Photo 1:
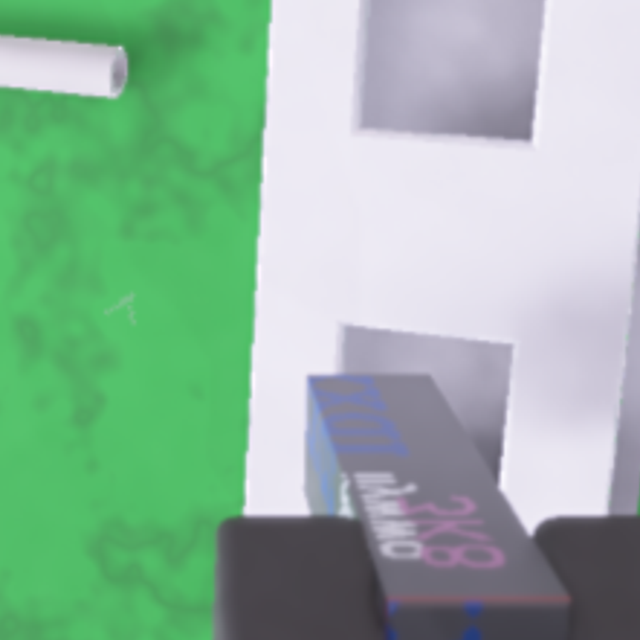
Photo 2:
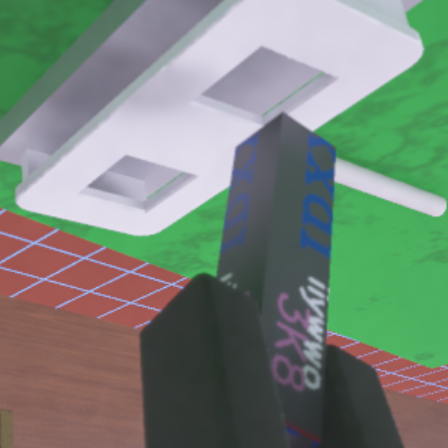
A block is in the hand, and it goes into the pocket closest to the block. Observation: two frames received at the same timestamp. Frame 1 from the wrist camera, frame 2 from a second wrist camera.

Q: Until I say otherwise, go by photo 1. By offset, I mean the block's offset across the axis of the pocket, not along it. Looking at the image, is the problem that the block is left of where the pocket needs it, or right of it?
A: It's left of it.
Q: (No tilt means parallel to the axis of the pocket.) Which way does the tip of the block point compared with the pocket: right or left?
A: Left
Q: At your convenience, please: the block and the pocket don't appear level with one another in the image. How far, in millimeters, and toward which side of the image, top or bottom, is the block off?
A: Toward the top, 1.0 mm
